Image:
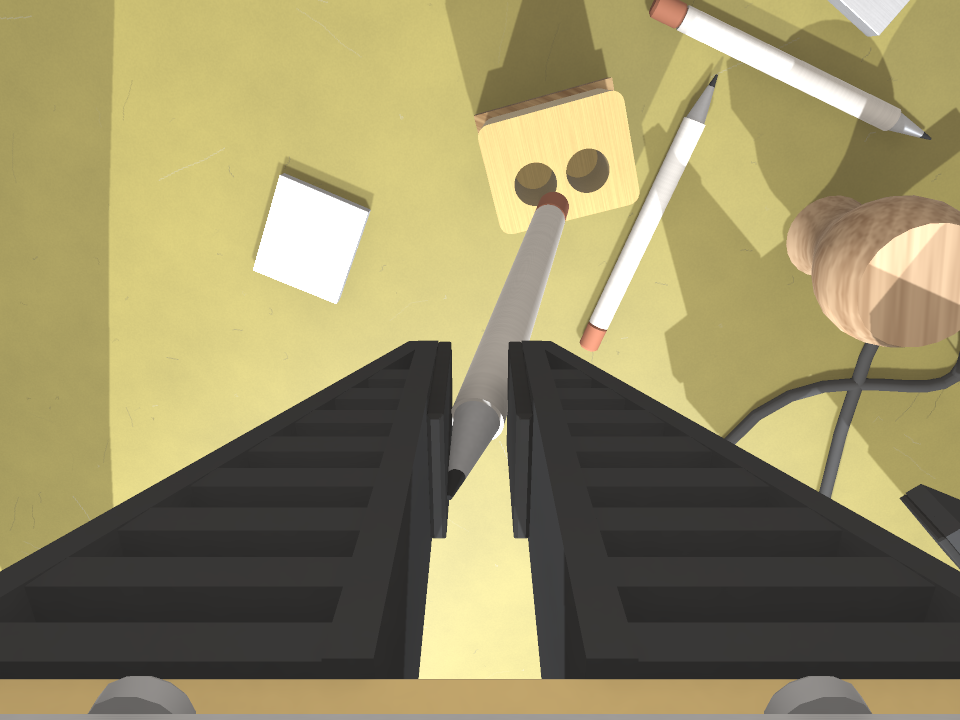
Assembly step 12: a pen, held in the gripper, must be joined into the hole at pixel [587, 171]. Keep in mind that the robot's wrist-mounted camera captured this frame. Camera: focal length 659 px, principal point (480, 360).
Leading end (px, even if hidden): (554, 205)
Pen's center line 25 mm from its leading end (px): (541, 240)
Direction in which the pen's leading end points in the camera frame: [0.21, -0.53, 0.82]
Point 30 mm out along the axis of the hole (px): (598, 185)

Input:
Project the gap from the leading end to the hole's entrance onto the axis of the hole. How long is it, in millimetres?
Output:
Hard to tell from nearly end-on: roughly 19 to 42 mm. A side view would settle it.
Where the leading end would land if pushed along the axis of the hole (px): (548, 185)

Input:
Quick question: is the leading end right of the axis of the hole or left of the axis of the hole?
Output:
Left

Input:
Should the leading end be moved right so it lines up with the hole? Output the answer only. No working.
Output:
Yes

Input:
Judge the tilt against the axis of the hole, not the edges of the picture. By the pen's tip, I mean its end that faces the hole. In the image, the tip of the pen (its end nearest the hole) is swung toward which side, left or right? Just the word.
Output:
right

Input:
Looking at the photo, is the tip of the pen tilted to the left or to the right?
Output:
To the right.

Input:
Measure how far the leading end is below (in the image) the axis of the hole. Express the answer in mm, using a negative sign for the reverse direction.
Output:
4.6

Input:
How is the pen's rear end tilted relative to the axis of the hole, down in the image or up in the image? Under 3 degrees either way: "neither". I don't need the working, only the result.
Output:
Down

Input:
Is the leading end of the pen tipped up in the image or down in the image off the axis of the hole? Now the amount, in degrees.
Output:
9.1 degrees up
